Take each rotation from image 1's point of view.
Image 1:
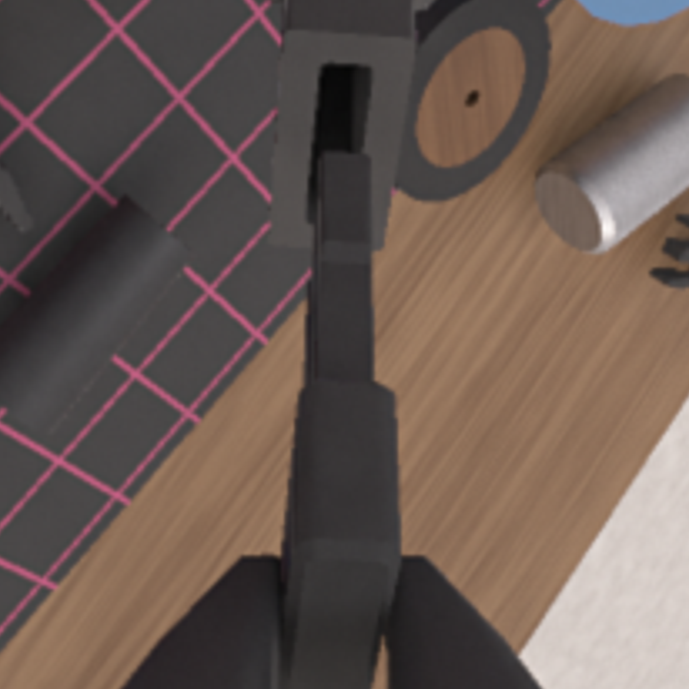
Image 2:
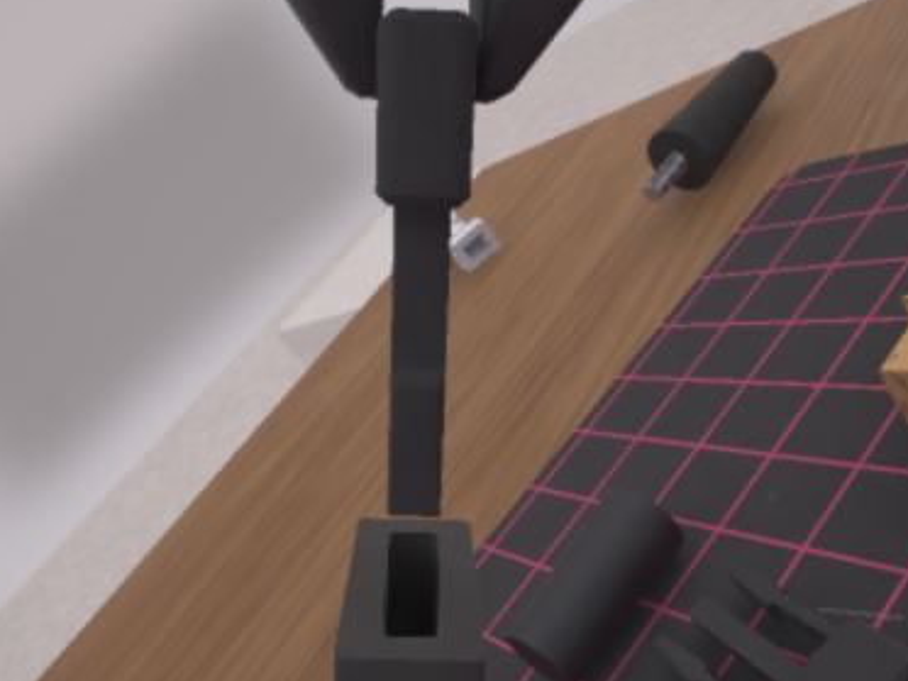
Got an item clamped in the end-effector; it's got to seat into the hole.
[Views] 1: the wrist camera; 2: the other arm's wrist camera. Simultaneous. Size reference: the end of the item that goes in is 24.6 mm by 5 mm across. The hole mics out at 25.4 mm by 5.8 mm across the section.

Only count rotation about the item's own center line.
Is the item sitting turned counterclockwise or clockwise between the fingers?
Clockwise
